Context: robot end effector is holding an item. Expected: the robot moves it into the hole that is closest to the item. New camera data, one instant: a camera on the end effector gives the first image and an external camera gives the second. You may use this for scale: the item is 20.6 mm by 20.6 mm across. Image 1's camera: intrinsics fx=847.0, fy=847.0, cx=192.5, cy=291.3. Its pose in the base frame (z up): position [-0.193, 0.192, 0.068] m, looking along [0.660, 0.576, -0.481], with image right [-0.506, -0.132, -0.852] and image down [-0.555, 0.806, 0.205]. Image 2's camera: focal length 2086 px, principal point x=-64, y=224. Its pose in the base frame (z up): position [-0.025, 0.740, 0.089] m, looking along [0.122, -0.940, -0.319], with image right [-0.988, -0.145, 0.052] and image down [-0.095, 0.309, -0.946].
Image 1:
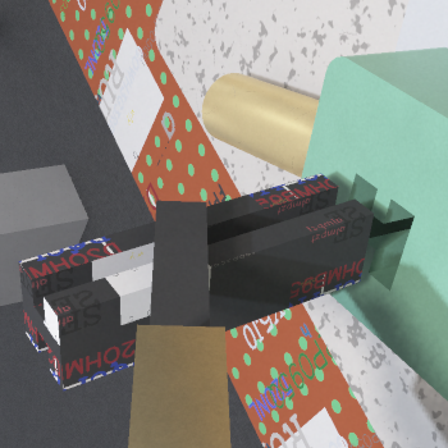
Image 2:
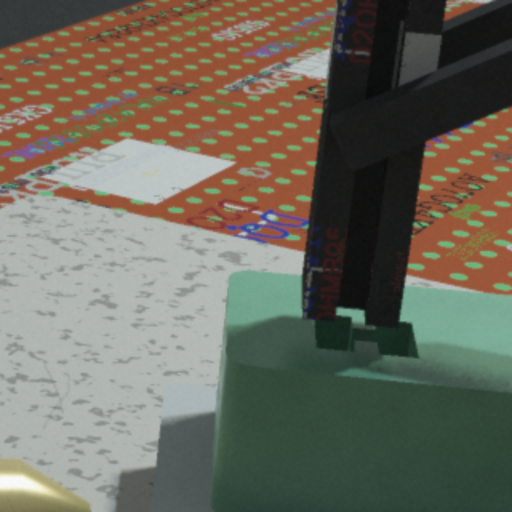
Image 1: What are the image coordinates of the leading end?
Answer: x=340, y=227
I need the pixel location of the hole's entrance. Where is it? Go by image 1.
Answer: x=372, y=231
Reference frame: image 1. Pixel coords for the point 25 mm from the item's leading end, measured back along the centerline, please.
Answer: x=258, y=254
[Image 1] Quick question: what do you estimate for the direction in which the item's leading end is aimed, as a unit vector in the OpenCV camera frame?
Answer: [0.86, -0.29, 0.42]
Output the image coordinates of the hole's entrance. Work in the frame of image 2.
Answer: x=365, y=335
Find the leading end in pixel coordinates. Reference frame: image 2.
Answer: x=348, y=302
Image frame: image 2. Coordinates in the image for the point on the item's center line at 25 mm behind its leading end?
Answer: x=362, y=199
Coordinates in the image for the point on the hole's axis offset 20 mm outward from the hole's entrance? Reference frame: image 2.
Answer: x=375, y=250
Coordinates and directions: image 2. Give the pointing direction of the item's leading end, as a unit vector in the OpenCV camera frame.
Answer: [-0.04, 0.91, 0.42]
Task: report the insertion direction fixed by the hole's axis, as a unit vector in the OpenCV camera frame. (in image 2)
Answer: [-0.05, 0.95, 0.32]
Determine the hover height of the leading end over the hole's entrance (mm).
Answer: 7 mm
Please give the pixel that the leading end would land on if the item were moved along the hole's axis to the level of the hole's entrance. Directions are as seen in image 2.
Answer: x=345, y=332
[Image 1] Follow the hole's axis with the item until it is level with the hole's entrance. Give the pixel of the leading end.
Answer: x=362, y=222
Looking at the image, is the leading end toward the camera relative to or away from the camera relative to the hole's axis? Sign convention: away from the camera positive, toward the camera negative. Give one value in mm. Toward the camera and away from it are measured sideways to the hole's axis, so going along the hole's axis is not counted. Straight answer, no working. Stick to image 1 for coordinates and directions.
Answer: +3
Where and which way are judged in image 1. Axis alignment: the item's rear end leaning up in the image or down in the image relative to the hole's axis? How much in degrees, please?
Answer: Down, 5 deg
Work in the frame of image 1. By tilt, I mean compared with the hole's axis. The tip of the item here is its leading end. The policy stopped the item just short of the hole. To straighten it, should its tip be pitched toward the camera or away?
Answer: Its tip should be pitched away from the camera.
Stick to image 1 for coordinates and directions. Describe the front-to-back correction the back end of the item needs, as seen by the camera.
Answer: Leaning toward the camera
